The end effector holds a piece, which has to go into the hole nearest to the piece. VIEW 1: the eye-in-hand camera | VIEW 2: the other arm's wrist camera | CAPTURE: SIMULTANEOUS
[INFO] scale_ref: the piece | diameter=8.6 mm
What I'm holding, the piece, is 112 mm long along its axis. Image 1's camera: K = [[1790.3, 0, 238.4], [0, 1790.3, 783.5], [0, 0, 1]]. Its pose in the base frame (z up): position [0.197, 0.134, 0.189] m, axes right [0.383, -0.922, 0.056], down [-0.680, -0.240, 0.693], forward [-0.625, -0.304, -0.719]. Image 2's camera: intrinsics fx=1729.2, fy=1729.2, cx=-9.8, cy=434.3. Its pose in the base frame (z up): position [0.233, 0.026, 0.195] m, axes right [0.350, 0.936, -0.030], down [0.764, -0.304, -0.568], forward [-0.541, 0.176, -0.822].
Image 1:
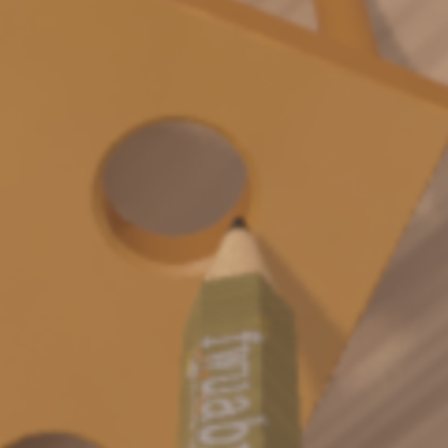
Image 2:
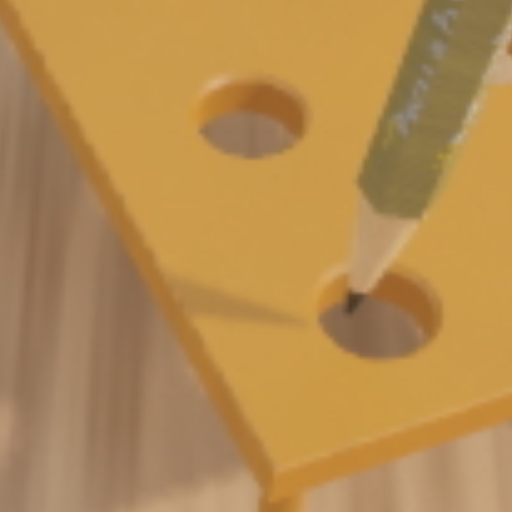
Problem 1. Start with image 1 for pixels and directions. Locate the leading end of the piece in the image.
x=238, y=220
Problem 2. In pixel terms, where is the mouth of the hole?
x=176, y=199
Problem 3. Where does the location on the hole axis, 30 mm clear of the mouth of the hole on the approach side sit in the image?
x=189, y=385
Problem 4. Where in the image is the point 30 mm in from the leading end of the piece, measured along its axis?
x=238, y=379
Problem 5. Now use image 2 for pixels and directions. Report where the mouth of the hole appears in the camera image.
x=376, y=308
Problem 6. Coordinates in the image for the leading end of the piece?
x=347, y=312
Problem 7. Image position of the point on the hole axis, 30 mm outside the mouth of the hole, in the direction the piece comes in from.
x=424, y=113
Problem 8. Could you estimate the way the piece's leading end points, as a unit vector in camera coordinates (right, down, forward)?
[-0.07, 0.54, 0.84]
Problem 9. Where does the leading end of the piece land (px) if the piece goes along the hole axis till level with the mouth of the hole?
x=343, y=332
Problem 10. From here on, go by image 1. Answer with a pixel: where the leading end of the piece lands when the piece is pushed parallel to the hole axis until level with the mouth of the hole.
x=236, y=201
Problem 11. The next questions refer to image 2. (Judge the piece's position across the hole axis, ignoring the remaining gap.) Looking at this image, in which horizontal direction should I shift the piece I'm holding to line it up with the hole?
To the right.
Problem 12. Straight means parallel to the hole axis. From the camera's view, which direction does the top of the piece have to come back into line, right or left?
Left
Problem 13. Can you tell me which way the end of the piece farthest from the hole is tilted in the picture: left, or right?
Right
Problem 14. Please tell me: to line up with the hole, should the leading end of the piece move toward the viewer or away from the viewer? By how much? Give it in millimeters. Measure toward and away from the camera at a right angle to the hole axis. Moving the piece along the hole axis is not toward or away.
away, 4.3 mm
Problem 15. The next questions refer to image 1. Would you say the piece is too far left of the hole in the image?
No
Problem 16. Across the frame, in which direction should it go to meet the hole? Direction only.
left
